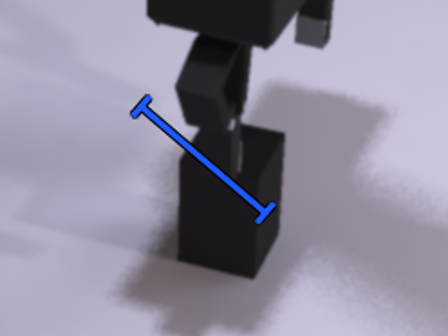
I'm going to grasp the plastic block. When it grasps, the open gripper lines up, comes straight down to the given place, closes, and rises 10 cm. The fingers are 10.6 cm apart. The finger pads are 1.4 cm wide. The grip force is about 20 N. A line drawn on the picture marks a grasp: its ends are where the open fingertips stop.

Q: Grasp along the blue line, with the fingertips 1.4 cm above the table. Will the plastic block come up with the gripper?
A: No
